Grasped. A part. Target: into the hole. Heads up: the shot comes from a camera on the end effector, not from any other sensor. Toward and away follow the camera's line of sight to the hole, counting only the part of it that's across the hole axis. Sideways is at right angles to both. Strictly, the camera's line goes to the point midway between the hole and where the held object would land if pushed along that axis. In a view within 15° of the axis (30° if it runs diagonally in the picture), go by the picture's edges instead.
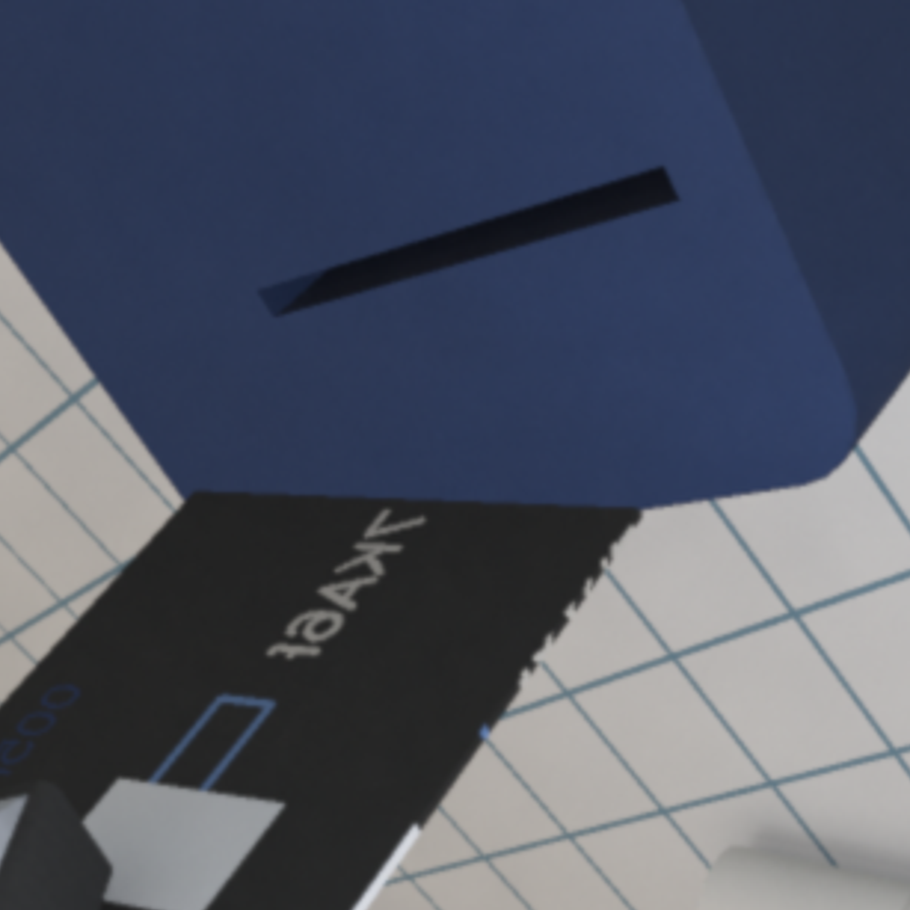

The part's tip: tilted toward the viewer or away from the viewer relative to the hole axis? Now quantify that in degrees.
1° toward
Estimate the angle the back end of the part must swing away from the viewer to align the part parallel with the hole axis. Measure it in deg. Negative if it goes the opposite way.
-1
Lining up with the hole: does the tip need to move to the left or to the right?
left
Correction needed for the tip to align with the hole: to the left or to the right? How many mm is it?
12.9 mm left
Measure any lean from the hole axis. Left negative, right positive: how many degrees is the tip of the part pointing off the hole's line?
-3°
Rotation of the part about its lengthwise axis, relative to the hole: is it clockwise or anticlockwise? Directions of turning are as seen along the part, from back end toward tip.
clockwise
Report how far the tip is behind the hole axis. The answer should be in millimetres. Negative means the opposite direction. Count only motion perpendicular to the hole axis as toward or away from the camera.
3.8
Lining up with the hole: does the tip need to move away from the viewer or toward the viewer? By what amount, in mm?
3.8 mm toward
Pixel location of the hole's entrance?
[448, 249]
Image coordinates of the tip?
[402, 501]
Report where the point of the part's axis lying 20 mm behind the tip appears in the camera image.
[285, 645]
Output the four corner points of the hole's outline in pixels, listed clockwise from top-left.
[256, 290], [663, 165], [680, 200], [273, 317]
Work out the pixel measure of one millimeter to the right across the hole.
11.3
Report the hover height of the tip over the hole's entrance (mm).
21.8
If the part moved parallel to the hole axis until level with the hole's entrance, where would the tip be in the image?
[524, 373]
